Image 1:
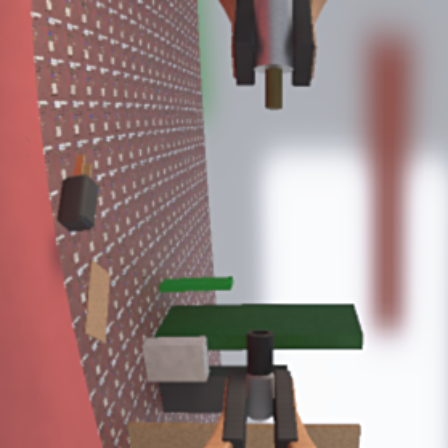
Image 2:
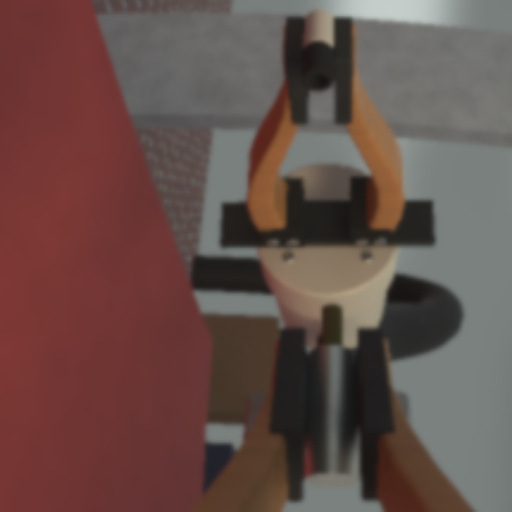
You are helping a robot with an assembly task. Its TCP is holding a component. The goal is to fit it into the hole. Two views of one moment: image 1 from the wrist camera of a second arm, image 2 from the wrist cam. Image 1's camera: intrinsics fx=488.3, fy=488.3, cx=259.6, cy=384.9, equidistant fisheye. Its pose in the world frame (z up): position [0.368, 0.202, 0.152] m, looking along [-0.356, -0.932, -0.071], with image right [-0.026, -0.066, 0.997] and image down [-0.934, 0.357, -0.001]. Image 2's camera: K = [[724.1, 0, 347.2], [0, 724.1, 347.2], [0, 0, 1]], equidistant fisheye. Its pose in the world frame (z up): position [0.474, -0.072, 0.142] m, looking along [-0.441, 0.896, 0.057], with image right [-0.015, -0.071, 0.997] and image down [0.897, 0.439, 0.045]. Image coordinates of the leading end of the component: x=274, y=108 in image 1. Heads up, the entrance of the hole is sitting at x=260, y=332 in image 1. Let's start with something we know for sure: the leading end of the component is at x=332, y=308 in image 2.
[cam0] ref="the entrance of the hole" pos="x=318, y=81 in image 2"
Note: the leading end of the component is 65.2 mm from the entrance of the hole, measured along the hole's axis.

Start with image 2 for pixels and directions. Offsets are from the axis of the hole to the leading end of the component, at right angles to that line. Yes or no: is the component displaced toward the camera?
No
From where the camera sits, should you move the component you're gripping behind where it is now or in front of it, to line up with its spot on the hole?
In front
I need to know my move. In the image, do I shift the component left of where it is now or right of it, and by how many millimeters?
Left of it, 3.7 mm
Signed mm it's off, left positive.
-3.7 mm
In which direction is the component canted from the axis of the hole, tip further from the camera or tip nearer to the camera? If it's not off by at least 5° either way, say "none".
none
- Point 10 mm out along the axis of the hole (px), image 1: x=260, y=299
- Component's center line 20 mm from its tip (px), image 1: x=273, y=41
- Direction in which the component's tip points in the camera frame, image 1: [0.00, 0.93, 0.36]
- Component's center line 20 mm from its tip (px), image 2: x=331, y=393
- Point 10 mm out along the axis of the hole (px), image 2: x=317, y=107
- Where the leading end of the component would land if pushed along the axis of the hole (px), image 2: x=331, y=100
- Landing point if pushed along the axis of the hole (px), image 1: x=272, y=338
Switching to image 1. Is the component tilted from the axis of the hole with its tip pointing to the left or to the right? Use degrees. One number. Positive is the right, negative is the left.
0
